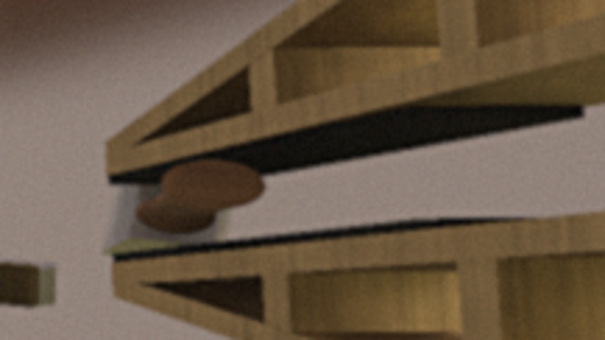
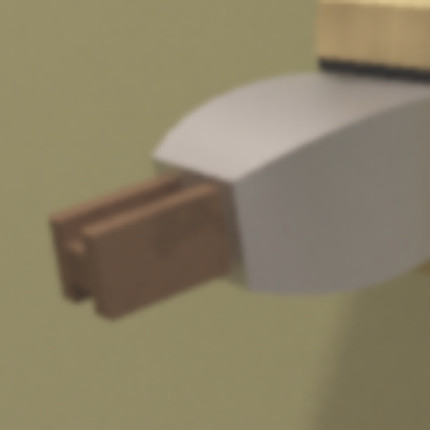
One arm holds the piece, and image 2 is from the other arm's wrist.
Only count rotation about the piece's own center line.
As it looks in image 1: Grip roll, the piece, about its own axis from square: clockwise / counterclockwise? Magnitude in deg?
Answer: Clockwise, 11°
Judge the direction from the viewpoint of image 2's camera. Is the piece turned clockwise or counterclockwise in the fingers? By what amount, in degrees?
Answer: Counterclockwise, 11°
